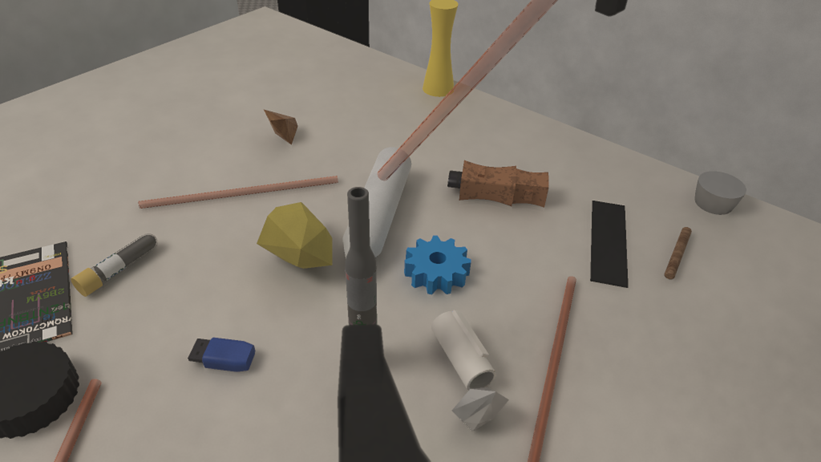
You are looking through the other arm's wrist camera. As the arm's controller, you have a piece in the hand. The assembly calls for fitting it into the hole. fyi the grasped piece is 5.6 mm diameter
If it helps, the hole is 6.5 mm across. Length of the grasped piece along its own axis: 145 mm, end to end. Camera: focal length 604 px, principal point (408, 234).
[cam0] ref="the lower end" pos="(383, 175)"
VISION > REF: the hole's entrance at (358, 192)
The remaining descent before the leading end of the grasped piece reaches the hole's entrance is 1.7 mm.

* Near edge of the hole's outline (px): (357, 197)
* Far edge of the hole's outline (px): (358, 188)
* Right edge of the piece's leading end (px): (388, 176)
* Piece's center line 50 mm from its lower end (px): (435, 118)
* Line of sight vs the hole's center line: 52°
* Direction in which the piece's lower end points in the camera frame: [-0.44, 0.35, 0.83]
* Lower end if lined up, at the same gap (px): (357, 189)
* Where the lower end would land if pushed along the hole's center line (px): (383, 178)
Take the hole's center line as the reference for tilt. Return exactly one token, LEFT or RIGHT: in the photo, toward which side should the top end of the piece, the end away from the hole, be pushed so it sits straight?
LEFT
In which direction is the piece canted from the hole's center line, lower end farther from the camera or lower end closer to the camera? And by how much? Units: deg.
Farther, 26°
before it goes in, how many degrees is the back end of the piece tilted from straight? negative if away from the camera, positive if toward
+26°
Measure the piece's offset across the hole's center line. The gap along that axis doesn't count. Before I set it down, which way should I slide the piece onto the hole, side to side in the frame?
Left
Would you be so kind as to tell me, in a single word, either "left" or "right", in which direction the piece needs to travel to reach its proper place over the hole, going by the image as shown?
left
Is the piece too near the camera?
No
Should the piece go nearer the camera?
Yes
